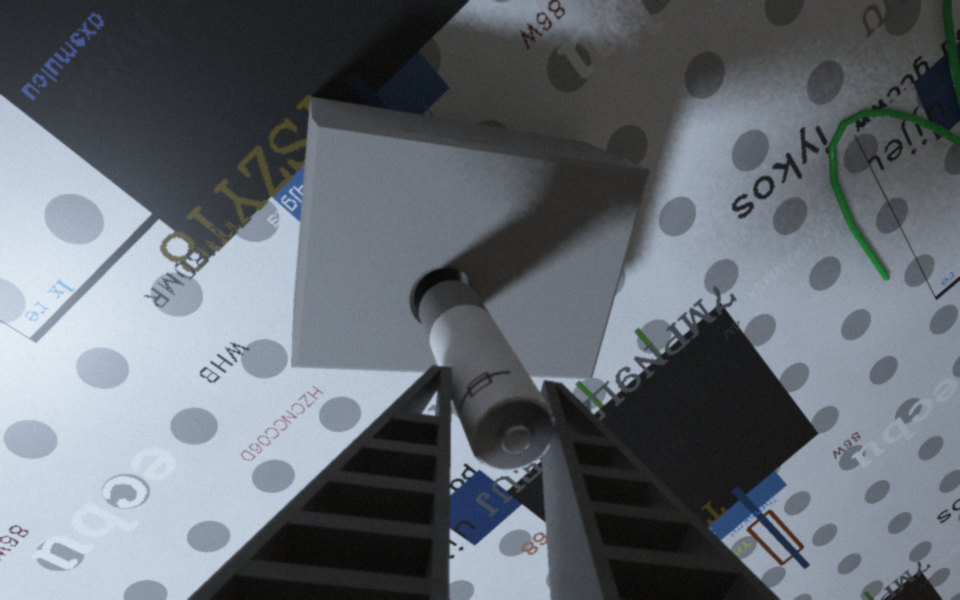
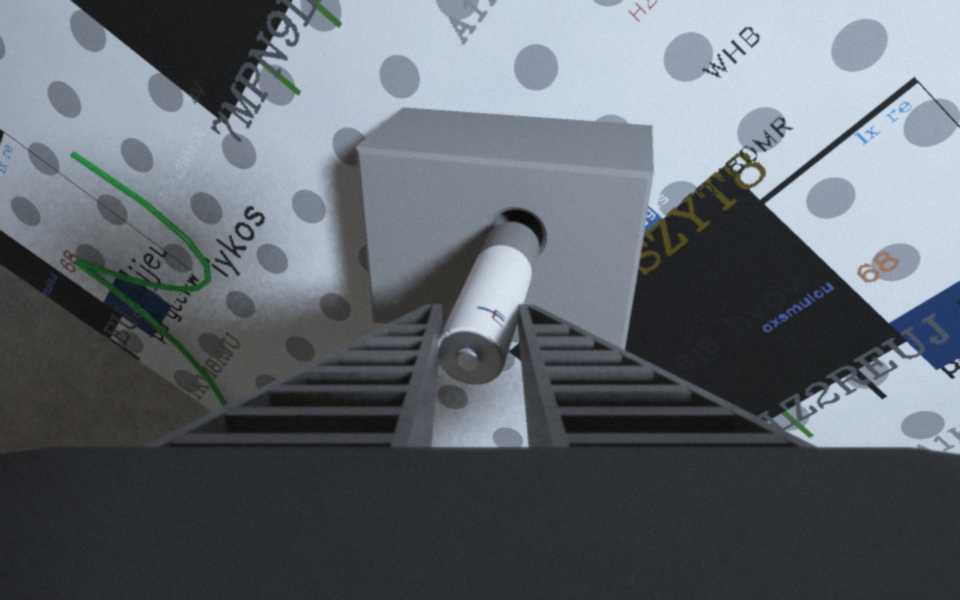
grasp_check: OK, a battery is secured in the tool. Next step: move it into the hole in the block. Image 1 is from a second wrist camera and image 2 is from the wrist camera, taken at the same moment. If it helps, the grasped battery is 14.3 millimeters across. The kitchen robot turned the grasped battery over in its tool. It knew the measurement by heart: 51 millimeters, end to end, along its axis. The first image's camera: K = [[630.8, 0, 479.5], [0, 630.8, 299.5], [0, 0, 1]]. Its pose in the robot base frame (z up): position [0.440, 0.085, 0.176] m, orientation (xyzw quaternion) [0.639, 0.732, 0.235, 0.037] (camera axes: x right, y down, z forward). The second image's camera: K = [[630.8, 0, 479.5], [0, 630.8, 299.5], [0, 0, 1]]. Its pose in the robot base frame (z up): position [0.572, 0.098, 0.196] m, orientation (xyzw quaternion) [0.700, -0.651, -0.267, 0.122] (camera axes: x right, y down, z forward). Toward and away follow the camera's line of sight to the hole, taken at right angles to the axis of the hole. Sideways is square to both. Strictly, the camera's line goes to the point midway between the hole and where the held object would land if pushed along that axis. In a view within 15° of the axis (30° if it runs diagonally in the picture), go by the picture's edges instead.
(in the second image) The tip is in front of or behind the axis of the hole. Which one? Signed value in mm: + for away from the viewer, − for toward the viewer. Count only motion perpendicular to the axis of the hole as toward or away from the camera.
-0.1
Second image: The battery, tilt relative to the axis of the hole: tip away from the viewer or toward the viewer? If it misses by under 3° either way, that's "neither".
neither
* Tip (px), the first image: (449, 308)
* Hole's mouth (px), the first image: (445, 298)
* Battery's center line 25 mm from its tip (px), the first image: (476, 361)
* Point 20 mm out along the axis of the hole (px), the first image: (464, 335)
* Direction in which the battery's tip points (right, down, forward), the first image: [-0.25, -0.39, 0.89]
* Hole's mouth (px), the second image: (516, 236)
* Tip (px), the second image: (512, 245)
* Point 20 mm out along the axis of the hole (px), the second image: (502, 271)
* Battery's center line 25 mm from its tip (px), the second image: (494, 294)
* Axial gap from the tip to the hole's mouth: 6.1 mm
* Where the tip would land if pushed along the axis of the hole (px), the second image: (516, 235)
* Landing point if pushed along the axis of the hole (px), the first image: (444, 298)
